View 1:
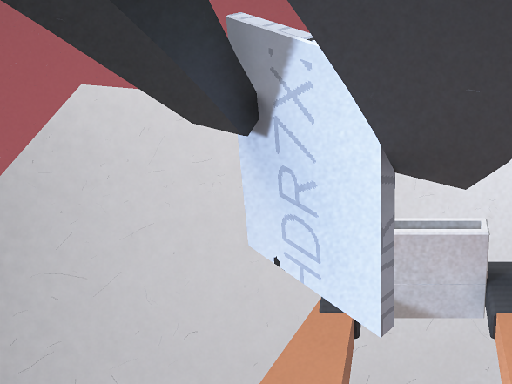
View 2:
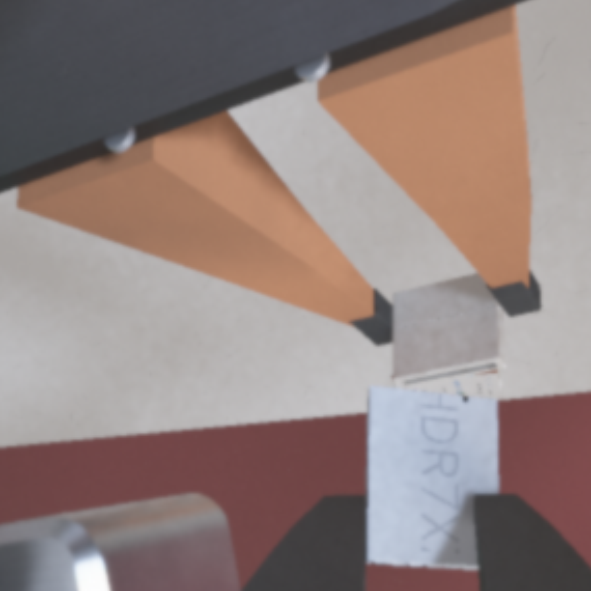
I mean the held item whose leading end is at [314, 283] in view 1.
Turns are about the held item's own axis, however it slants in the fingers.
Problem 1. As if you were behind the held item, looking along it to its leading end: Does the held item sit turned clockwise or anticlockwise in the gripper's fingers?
clockwise
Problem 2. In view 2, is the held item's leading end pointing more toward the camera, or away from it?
away
